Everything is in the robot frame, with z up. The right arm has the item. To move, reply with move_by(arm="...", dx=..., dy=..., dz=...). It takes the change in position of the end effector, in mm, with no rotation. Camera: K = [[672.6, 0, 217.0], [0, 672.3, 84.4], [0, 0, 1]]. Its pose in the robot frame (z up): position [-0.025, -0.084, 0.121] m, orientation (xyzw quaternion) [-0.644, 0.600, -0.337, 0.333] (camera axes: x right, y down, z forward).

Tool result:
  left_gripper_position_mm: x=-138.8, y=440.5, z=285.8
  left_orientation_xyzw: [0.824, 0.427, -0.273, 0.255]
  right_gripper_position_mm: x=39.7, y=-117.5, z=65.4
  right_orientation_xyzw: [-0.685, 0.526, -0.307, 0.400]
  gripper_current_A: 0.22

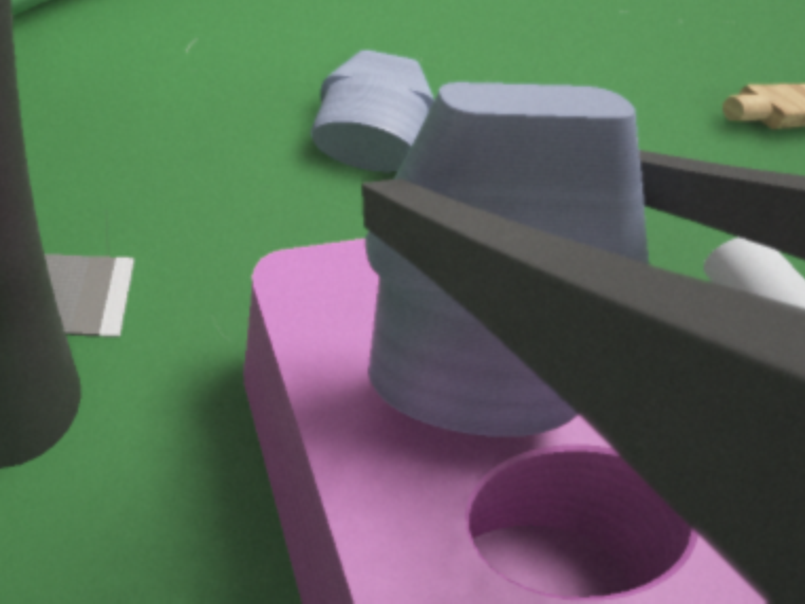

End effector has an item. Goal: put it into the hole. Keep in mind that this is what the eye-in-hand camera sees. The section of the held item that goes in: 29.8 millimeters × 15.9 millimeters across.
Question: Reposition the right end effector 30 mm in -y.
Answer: move_by(arm="right", dx=0.0, dy=-30.0, dz=0.0)

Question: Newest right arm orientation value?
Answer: [-0.685, 0.526, -0.307, 0.400]
